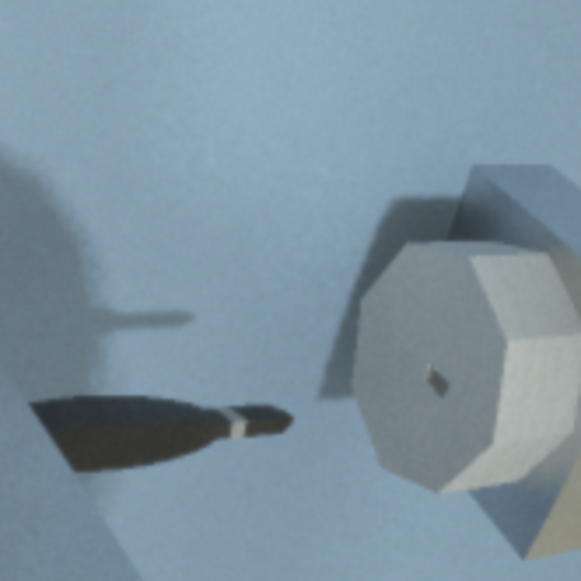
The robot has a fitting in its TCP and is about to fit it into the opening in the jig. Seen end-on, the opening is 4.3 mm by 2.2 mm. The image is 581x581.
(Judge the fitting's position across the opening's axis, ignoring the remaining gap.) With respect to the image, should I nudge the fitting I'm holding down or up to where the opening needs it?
up
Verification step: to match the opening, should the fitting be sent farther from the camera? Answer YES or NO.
YES
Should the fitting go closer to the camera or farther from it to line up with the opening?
Farther
